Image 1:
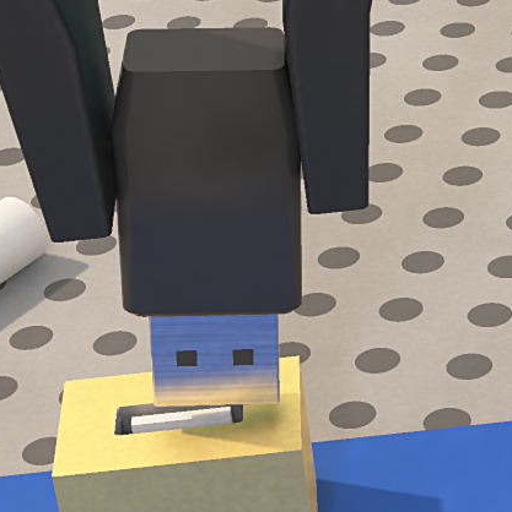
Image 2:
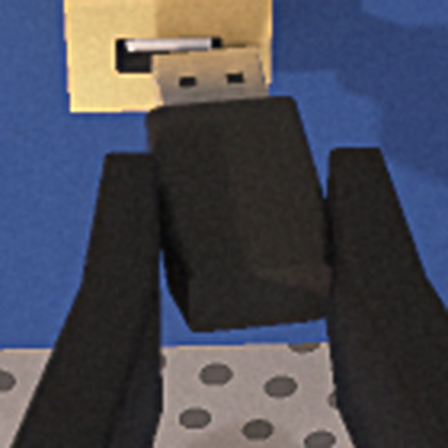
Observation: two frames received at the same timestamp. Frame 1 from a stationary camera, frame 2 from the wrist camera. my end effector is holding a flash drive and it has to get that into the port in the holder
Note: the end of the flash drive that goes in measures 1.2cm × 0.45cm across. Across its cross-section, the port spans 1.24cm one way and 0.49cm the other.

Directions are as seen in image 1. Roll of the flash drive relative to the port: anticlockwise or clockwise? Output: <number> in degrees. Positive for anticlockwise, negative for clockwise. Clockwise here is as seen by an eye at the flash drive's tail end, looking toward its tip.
0

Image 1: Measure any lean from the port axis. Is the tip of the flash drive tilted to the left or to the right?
The tip is tilted to the left.

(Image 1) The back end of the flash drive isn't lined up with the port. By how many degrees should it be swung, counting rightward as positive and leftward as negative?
-6°

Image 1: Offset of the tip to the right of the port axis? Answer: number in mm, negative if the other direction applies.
4

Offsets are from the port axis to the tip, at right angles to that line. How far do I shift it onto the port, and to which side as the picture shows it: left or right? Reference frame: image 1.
4 mm to the left

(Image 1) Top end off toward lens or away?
toward

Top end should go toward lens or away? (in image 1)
away

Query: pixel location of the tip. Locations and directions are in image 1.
[217, 392]

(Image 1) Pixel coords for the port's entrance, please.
[179, 414]

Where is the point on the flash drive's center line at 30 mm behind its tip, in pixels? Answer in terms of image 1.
[207, 120]

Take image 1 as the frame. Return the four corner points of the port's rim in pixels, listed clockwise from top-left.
[116, 406], [243, 393], [243, 422], [113, 436]

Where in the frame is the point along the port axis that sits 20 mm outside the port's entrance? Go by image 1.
[148, 236]

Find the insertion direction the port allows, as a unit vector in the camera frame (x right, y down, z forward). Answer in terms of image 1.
[0.10, 0.87, 0.48]

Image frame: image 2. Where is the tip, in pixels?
[203, 65]

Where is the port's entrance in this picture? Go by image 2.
[169, 55]

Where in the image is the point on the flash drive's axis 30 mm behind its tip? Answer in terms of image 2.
[247, 248]

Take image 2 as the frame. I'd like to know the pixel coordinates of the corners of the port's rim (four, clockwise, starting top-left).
[114, 38], [223, 36], [222, 71], [115, 73]

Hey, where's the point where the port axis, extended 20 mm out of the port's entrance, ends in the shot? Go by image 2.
[173, 165]

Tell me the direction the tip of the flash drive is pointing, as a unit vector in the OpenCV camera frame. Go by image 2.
[-0.12, -0.66, 0.74]

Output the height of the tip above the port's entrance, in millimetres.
2 mm

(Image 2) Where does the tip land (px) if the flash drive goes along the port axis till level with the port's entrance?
[203, 54]

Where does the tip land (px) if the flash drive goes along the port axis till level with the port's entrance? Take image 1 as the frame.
[219, 410]

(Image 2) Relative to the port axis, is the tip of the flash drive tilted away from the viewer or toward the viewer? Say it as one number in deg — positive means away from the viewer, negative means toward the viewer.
-2

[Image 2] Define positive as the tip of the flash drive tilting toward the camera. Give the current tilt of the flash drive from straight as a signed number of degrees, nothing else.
2
